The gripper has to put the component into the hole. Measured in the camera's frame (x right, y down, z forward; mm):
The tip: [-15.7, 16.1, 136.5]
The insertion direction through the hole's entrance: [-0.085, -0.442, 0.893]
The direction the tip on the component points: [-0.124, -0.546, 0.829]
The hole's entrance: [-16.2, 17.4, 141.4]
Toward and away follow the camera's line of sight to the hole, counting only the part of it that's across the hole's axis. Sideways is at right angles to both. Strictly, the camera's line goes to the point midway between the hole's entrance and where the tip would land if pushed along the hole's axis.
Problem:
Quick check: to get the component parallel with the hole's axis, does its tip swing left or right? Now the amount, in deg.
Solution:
3 degrees right
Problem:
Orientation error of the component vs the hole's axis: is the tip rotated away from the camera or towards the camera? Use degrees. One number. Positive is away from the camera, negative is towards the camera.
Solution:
-7
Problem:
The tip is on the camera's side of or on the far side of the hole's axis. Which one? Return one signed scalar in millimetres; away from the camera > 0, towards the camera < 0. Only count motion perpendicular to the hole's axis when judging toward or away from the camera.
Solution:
-3
